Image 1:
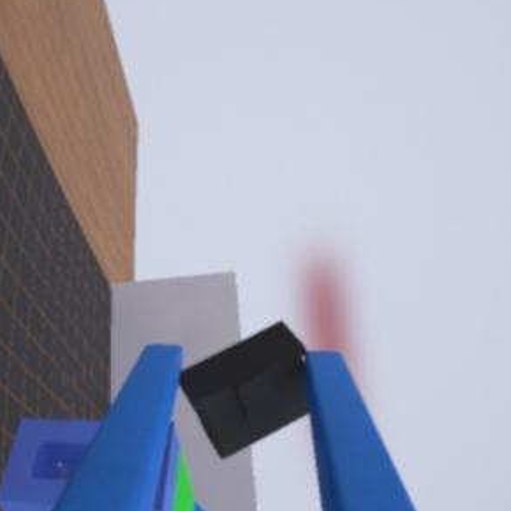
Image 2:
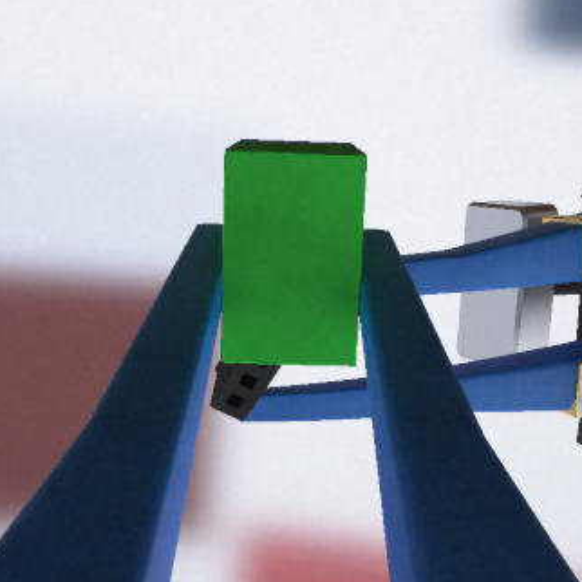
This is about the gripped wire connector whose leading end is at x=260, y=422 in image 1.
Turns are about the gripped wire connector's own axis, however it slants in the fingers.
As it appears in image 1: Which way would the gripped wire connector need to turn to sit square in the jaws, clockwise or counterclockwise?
Clockwise

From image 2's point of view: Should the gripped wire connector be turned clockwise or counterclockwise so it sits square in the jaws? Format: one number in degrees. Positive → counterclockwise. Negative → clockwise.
+27
